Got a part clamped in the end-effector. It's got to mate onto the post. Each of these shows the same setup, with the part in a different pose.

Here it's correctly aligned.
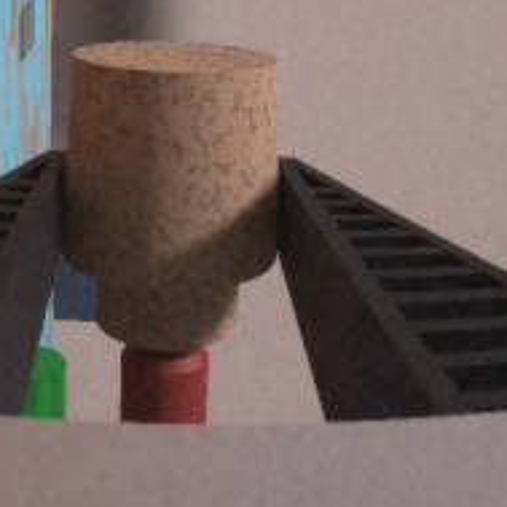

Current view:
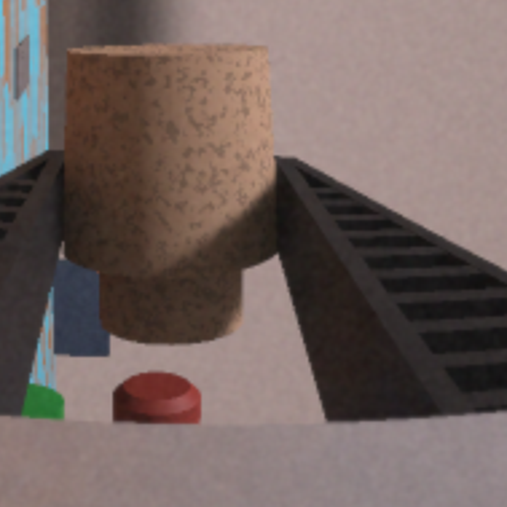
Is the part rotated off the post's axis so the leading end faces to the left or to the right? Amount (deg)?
right, 1.7°
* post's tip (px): (157, 385)
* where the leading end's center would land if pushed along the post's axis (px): (170, 385)

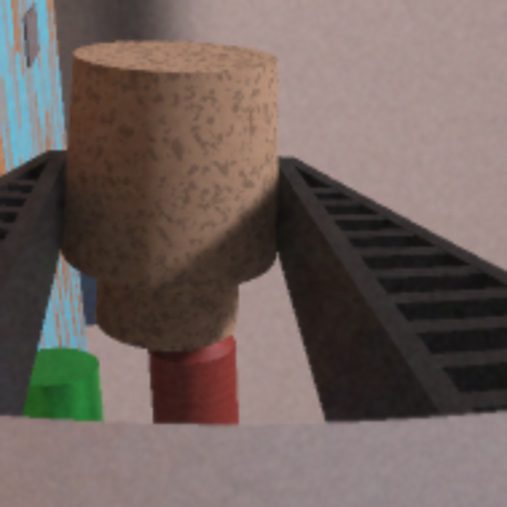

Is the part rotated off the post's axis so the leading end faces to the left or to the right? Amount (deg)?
left, 5.2°
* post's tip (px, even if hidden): (191, 334)
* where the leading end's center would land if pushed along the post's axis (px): (167, 339)

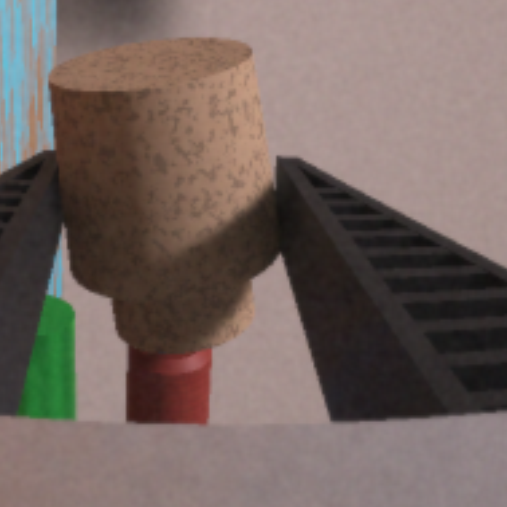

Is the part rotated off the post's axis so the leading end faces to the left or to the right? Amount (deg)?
right, 8.7°
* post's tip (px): (169, 342)
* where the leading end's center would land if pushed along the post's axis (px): (184, 352)
